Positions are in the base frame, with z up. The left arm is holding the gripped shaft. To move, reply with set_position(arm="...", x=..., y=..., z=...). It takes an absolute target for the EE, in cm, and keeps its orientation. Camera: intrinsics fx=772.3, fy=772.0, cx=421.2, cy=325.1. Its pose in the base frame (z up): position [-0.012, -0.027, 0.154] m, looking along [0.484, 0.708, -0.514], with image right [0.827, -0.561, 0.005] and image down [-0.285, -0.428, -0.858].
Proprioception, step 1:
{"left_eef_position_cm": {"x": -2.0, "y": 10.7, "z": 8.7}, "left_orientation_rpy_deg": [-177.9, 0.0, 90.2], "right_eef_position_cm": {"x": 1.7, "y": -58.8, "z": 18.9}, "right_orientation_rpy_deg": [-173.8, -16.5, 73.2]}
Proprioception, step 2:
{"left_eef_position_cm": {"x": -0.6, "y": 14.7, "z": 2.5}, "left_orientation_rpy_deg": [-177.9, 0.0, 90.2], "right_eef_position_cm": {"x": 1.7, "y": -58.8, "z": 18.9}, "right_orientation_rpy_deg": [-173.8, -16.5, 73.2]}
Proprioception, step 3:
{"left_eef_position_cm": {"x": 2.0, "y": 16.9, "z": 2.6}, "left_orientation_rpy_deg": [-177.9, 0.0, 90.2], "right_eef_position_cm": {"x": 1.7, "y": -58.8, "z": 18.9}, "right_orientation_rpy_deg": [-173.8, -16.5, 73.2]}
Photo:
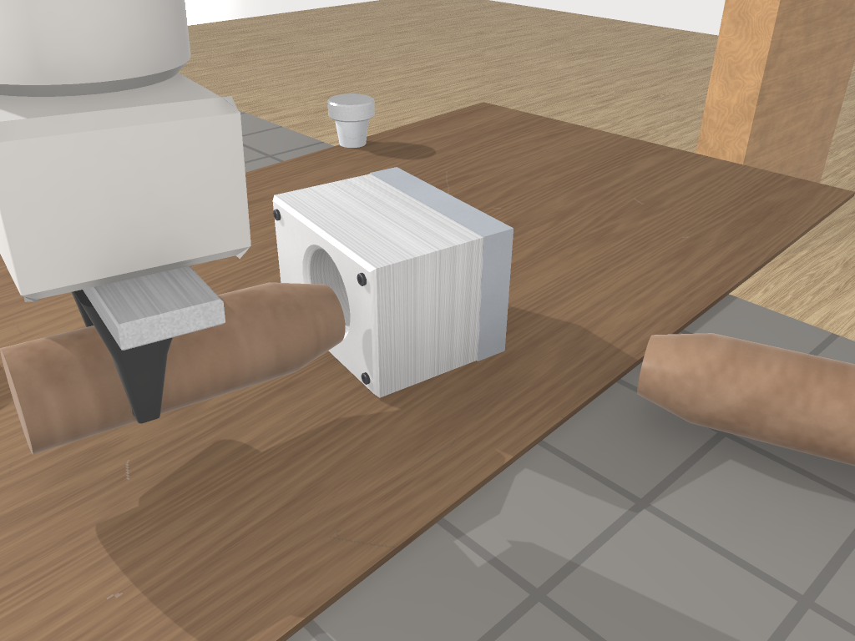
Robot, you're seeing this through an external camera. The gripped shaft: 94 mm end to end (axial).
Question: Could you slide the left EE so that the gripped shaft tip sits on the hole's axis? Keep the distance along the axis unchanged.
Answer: set_position(arm="left", x=2.0, y=18.6, z=2.4)
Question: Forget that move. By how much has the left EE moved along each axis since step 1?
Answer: {"x": 4.0, "y": 6.2, "z": -6.1}
